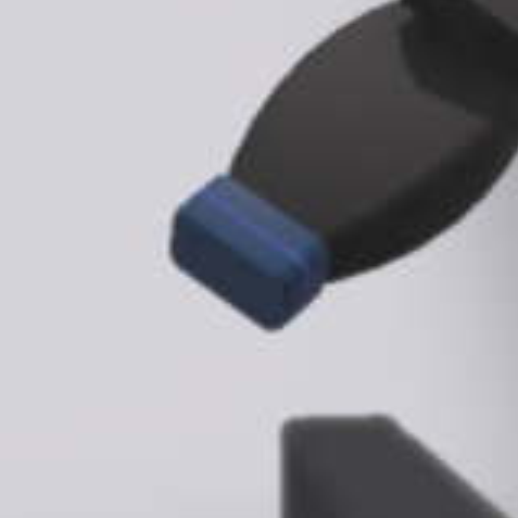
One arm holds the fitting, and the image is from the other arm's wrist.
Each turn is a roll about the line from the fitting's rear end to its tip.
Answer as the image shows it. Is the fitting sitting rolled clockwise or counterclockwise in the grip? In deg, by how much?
9° counterclockwise
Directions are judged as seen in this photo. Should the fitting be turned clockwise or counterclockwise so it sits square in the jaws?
clockwise
